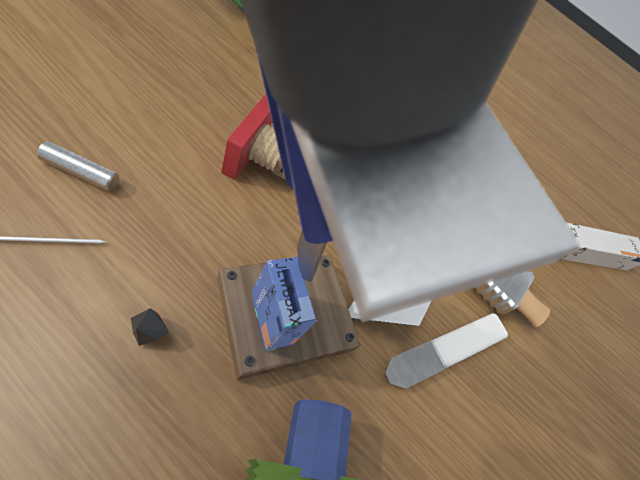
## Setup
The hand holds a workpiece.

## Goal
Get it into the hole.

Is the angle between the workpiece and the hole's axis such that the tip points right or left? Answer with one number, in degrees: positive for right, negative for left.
8

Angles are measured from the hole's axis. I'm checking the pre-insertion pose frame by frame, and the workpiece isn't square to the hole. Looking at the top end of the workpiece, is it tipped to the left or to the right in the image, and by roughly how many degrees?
To the left, about 8°

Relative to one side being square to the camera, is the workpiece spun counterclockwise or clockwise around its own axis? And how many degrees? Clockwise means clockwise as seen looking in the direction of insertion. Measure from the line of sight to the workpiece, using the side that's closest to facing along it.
counterclockwise, 33°

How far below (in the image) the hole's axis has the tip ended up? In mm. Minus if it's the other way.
-8.7

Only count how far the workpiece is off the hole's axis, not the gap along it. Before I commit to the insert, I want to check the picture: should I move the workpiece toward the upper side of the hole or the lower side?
Move it toward the lower side in the picture.

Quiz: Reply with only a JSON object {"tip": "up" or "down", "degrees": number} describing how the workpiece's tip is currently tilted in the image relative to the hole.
{"tip": "down", "degrees": 4}

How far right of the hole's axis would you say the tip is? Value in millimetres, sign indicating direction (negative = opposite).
4.1

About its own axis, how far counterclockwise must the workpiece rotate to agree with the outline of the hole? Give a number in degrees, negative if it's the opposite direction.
0

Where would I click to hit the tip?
[301, 272]

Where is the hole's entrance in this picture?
[291, 289]

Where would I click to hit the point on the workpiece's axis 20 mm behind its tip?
[309, 248]

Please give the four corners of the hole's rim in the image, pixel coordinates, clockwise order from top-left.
[281, 269], [289, 268], [301, 311], [293, 312]

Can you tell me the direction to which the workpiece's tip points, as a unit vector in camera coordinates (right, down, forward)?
[-0.20, 0.56, 0.80]

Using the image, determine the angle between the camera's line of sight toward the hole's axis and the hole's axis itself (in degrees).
28°

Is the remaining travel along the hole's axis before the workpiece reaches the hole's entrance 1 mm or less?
yes

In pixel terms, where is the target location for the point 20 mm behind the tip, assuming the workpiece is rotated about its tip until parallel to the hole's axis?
[315, 252]

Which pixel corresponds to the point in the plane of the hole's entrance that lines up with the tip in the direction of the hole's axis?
[300, 273]
